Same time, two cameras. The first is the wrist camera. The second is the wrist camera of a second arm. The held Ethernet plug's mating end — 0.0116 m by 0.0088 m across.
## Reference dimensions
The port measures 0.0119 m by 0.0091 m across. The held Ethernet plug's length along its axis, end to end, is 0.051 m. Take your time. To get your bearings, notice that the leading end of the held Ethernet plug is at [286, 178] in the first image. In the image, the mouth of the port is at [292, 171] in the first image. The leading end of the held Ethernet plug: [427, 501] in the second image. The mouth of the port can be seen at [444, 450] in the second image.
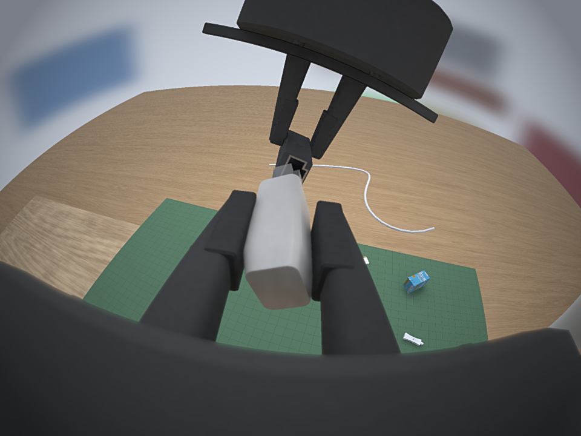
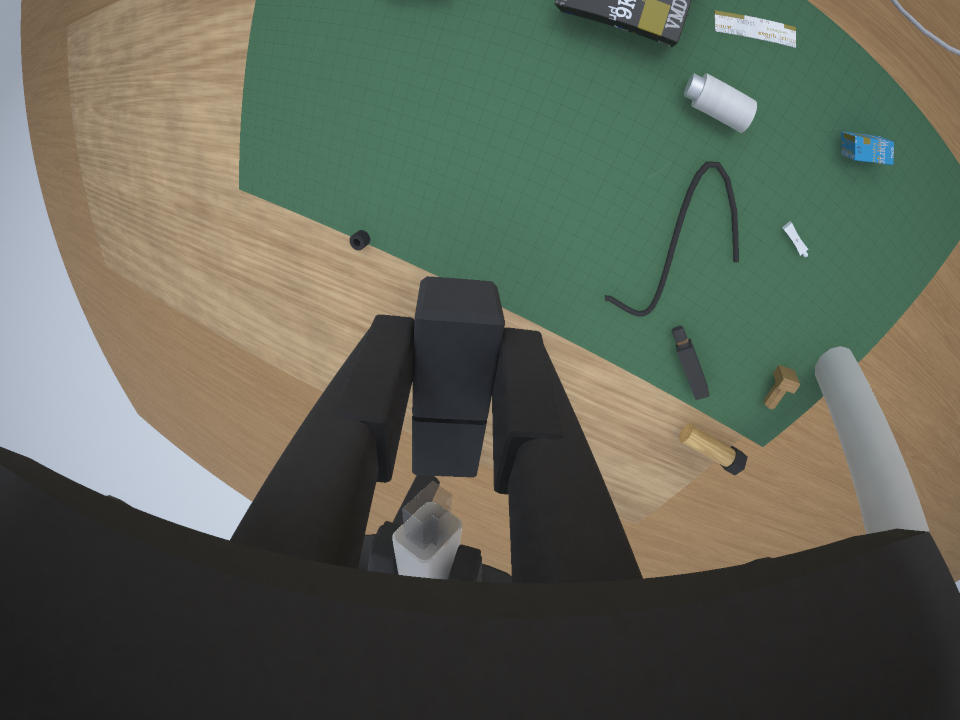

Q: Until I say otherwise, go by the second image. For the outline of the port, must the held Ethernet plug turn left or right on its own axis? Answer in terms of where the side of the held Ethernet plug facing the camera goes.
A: right
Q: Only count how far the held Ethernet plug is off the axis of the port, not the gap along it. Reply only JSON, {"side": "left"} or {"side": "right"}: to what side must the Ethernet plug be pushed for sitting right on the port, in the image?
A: {"side": "right"}
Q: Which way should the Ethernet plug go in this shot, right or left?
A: It should go right.
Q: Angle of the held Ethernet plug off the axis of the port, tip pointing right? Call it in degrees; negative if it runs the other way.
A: -1
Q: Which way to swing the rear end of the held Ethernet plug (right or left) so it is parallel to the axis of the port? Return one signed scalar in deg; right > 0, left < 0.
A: -1
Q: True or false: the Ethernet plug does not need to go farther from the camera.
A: False
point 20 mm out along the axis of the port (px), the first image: [290, 193]
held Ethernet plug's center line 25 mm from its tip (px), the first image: [284, 217]
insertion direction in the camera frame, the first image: [0.04, -0.59, 0.81]
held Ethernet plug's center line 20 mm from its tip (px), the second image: [427, 538]
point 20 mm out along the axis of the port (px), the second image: [440, 500]
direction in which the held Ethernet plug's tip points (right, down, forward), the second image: [0.10, -0.80, -0.59]
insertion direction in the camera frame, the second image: [0.12, -0.81, -0.58]
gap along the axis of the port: 16.0 mm
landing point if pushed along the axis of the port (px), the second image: [429, 460]
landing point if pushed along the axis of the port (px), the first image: [288, 162]
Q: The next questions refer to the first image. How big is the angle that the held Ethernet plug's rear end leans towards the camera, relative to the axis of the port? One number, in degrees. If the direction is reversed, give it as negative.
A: -1
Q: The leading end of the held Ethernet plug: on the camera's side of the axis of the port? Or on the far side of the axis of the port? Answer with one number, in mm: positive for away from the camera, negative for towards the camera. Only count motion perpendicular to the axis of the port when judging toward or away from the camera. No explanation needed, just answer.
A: -4.1
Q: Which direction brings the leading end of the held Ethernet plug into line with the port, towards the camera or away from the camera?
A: away
